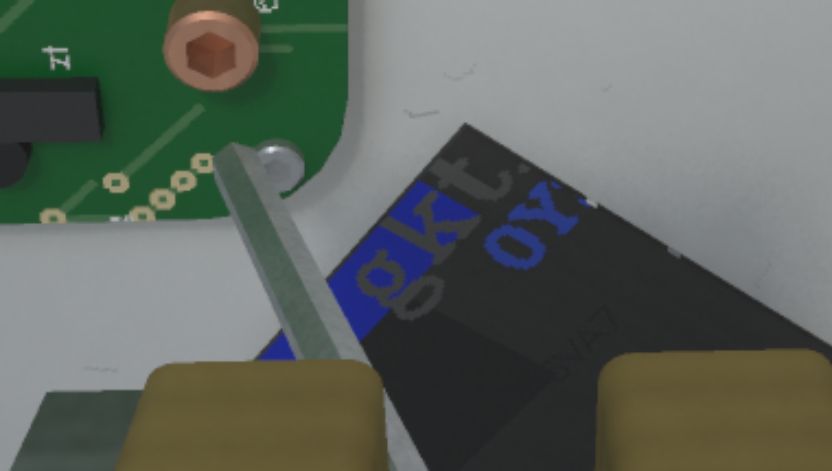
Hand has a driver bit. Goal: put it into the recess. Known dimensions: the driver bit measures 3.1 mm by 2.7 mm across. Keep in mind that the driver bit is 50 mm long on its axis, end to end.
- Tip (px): [234, 162]
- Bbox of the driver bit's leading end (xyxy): [211, 141, 256, 183]
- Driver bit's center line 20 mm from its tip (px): [323, 342]
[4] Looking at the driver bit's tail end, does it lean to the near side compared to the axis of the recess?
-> Yes
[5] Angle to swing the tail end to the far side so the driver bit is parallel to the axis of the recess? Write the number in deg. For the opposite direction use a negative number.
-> +10
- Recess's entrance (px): [211, 55]
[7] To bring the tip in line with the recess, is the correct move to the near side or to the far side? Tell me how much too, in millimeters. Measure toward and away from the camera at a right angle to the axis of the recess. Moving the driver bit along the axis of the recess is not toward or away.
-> 0 mm
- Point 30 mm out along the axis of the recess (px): [170, 361]
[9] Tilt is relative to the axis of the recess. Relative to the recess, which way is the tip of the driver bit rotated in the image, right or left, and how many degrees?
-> Left, 14 degrees
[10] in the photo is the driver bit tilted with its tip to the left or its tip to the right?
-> left
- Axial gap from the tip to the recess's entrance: 12 mm
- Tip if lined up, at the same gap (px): [197, 154]
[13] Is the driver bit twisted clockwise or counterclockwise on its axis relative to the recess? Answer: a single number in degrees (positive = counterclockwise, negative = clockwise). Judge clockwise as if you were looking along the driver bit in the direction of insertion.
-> +4
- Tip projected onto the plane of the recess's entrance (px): [242, 63]
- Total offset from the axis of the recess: 2 mm
